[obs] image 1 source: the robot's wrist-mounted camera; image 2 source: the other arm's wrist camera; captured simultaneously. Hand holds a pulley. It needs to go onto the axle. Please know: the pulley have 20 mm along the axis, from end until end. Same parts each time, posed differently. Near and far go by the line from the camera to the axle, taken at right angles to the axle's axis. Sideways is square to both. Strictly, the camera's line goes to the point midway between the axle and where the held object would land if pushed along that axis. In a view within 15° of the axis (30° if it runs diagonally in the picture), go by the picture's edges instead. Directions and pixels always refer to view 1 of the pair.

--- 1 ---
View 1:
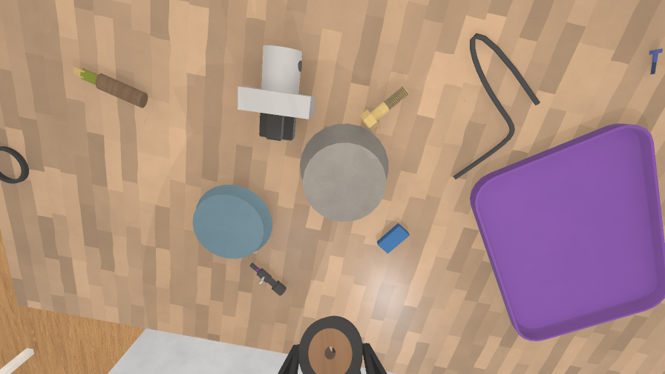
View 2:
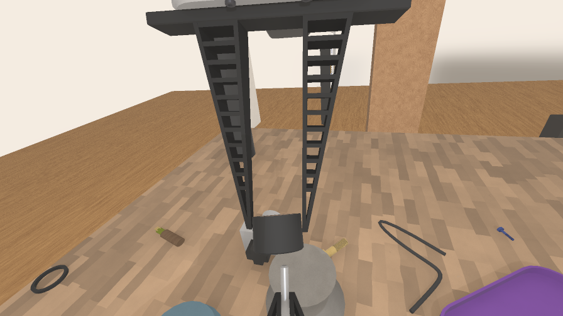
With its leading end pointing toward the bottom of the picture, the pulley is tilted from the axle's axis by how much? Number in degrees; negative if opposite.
-1

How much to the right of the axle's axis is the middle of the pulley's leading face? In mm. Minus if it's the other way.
-3

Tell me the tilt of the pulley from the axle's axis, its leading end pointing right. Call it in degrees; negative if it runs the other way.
3

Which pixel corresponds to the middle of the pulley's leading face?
[334, 347]

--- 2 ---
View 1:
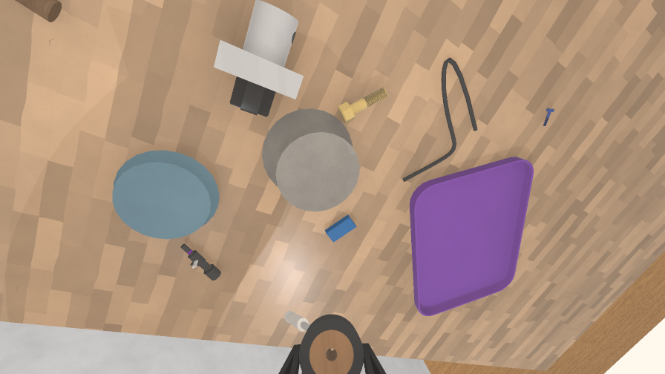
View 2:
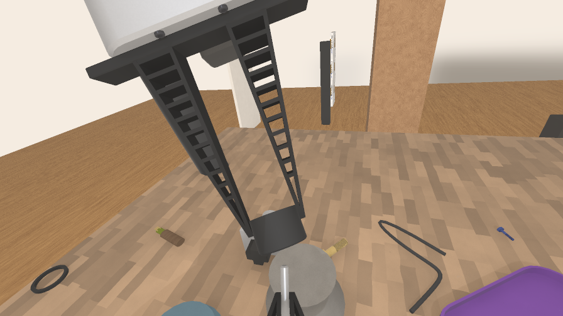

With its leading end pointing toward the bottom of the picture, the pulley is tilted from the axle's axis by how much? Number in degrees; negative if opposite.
-1

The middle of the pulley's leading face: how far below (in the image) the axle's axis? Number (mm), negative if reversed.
1

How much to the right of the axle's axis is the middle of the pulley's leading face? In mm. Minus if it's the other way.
0

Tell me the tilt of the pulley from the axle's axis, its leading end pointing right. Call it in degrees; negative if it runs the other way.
18

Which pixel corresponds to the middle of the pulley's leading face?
[331, 344]

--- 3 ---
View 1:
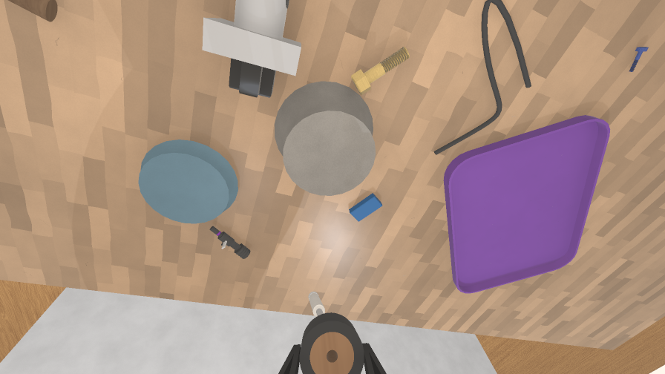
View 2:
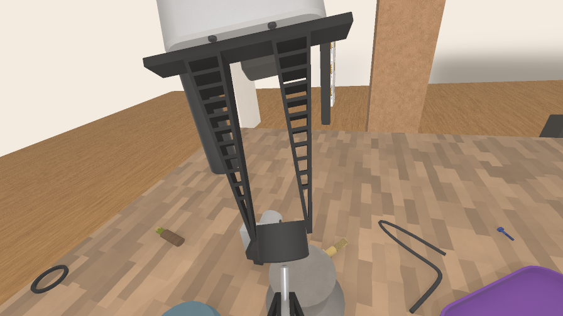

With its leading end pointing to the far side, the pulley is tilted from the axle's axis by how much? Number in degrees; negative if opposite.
4

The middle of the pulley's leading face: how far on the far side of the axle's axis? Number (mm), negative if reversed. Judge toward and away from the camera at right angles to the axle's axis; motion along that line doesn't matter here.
2

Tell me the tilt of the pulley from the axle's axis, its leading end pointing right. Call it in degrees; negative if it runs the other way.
4

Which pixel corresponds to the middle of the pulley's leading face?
[330, 342]
